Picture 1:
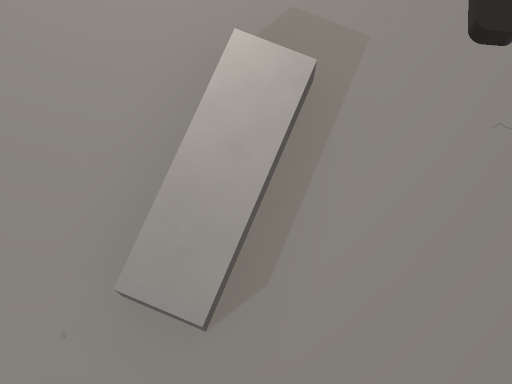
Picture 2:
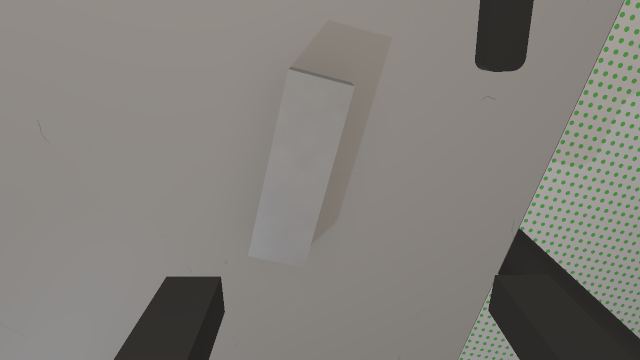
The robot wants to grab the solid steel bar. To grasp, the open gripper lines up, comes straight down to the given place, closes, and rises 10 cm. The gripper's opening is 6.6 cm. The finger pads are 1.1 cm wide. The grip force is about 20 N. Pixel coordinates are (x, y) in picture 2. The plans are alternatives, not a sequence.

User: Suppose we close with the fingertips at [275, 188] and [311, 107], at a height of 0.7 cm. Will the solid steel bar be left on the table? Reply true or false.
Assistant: true

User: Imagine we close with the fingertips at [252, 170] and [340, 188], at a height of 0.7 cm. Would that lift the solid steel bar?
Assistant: Yes
